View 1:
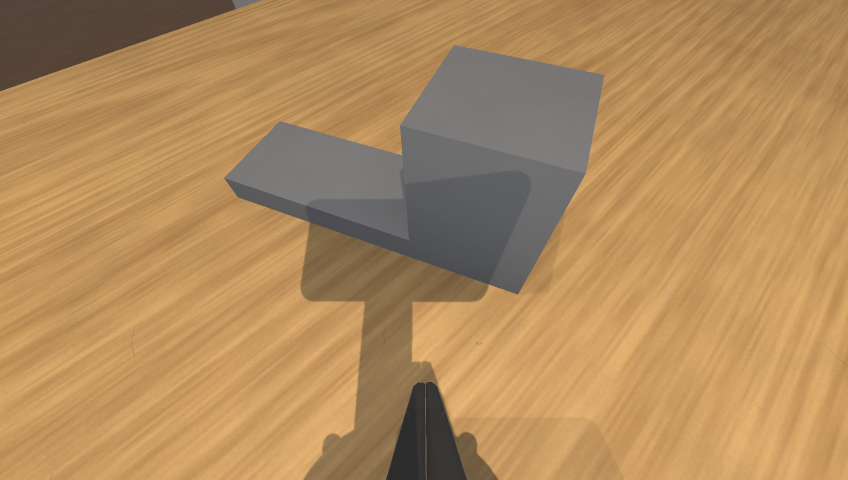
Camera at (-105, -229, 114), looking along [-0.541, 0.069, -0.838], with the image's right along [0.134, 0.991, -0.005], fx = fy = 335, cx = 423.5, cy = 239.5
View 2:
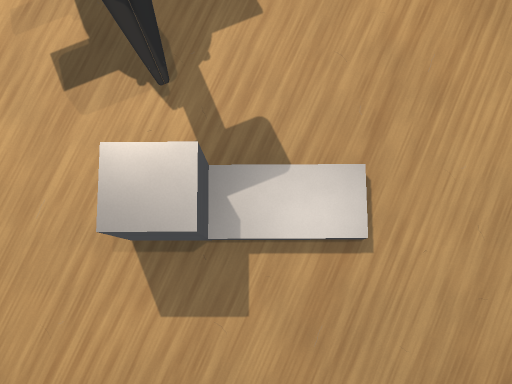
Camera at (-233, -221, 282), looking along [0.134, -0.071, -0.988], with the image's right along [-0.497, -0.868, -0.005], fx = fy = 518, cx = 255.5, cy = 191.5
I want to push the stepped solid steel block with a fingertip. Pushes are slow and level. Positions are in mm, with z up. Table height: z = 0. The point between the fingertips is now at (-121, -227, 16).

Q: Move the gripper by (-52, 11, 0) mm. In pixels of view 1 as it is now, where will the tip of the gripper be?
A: (436, 228)

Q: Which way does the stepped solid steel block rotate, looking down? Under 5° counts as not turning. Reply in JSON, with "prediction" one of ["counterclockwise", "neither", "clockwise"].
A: {"prediction": "neither"}

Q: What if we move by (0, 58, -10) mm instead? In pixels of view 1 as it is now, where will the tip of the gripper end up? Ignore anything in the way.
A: (610, 365)

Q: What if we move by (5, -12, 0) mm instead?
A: (382, 414)

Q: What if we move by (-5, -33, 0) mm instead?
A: (303, 384)

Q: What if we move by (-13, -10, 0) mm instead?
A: (386, 342)
